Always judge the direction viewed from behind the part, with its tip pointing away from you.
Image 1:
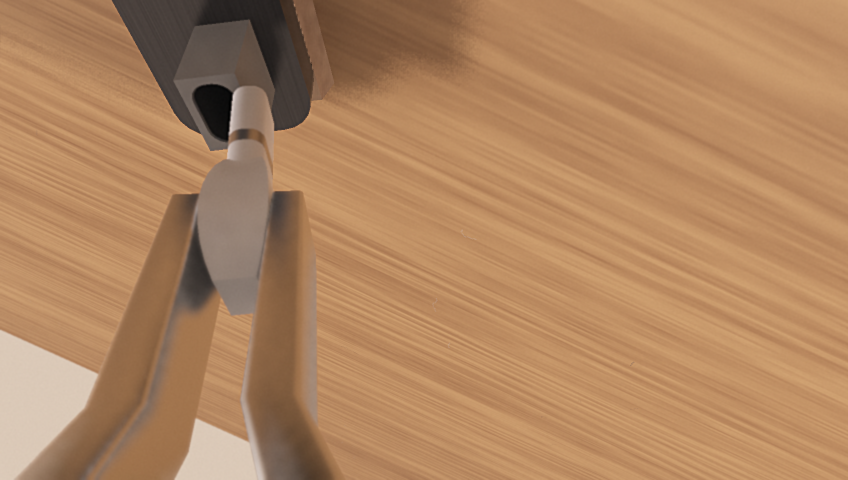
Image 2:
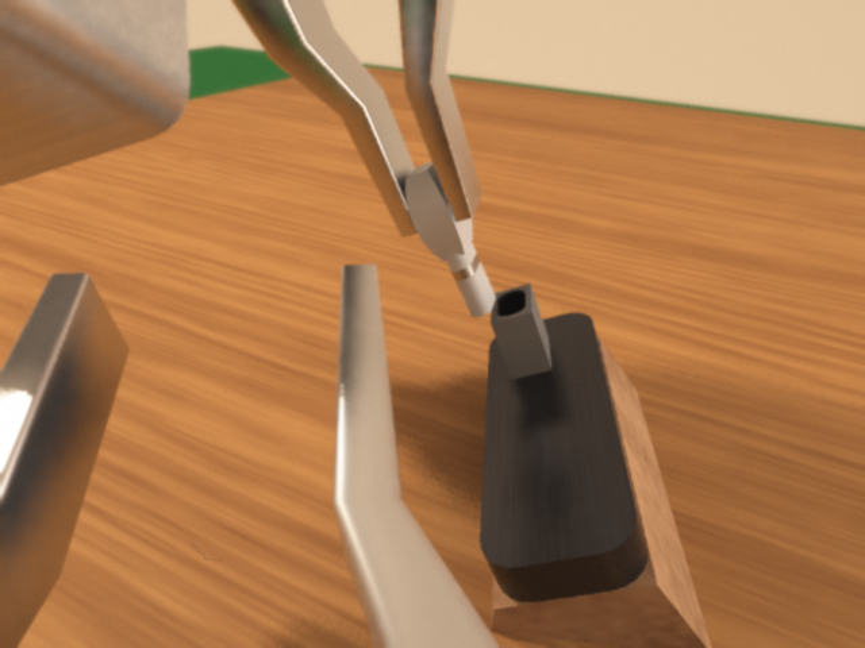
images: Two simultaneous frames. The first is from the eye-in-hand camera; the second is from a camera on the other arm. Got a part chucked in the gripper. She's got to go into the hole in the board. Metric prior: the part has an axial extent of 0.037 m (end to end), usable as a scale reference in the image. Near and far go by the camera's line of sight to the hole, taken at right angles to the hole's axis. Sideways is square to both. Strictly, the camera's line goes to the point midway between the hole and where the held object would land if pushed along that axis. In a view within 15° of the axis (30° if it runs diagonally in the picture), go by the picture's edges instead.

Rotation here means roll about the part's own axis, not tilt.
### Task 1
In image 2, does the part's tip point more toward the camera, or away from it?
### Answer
away
